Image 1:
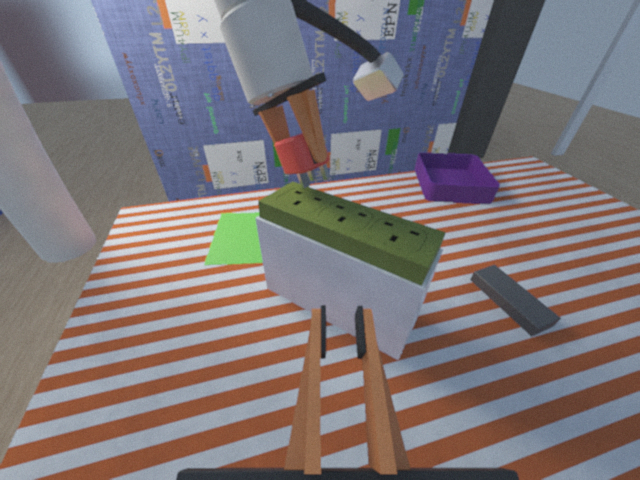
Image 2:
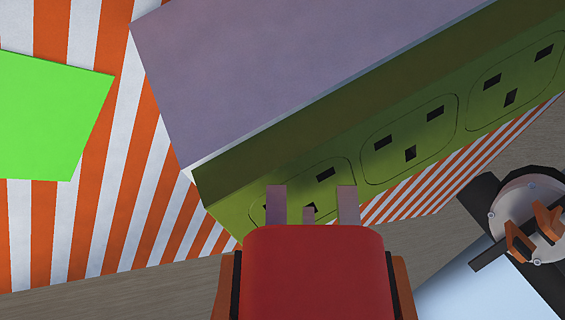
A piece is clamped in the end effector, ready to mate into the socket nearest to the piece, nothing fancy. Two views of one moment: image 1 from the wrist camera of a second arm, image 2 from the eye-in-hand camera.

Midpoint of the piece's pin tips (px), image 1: (312, 183)
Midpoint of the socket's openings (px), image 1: (302, 199)
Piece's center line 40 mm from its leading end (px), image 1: (298, 141)
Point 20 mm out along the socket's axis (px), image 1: (302, 179)
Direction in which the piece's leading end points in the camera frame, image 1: [0.31, 0.87, 0.38]
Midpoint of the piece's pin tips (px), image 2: (309, 200)
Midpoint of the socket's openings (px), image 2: (305, 201)
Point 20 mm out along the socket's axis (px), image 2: (330, 243)
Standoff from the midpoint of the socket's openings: 10.0 mm
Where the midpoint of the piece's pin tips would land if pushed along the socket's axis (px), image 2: (296, 179)
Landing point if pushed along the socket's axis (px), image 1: (312, 193)
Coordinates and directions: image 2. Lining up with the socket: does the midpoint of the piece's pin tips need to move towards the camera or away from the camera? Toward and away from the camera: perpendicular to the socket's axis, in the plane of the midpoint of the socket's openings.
Away
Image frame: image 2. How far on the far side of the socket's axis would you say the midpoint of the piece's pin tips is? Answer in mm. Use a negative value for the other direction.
-15.9
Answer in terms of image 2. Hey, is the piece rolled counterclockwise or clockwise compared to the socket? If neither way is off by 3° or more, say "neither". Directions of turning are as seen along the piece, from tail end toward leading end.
Clockwise
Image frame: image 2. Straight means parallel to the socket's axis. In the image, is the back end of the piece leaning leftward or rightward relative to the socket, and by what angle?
Leftward, 24°
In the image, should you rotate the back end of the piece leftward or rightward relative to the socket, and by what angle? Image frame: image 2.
Rightward, 24°
